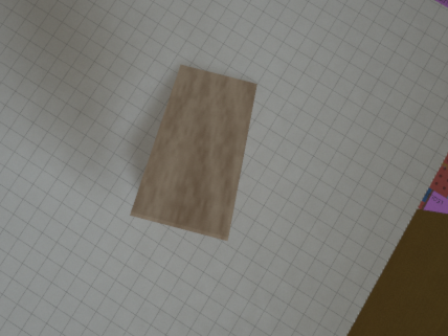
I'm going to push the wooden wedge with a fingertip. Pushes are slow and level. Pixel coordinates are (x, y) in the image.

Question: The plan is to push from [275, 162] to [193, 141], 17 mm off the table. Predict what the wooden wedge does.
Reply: It slides, and turns counterclockwise by about 30° (seen from above).
